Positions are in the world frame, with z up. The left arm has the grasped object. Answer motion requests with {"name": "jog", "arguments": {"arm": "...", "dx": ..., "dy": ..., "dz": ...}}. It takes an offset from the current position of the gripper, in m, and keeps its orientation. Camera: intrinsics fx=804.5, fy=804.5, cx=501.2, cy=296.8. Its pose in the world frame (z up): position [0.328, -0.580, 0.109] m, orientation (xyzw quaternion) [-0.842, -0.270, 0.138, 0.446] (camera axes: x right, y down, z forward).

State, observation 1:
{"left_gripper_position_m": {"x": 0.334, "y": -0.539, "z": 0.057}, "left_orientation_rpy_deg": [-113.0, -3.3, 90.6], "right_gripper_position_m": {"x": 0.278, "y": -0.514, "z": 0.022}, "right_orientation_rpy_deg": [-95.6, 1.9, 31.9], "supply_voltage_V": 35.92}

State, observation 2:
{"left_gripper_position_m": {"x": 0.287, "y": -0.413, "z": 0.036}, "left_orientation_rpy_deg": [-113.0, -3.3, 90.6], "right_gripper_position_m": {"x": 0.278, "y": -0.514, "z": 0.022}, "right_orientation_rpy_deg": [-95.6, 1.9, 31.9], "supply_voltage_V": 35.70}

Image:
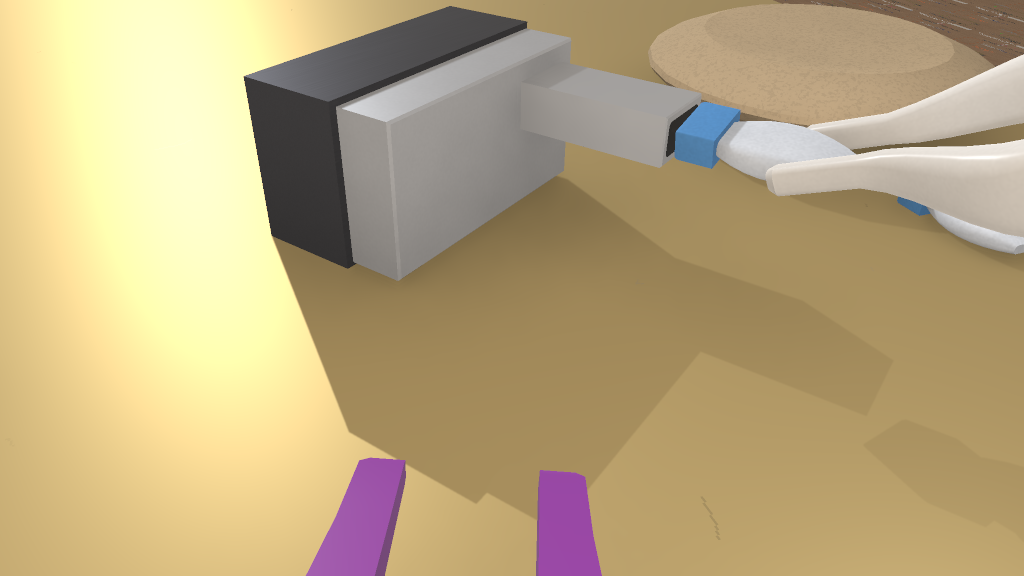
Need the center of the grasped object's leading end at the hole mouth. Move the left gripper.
{"name": "jog", "arguments": {"arm": "left", "dx": -0.008, "dy": 0.016, "dz": -0.007}}

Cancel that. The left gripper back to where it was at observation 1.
{"name": "jog", "arguments": {"arm": "left", "dx": 0.047, "dy": -0.126, "dz": 0.021}}
